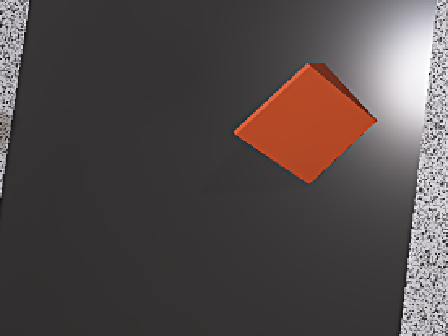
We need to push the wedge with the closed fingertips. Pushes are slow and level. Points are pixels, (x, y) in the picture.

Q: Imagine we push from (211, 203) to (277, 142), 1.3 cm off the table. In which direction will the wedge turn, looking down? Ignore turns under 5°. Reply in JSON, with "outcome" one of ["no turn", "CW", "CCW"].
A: {"outcome": "no turn"}
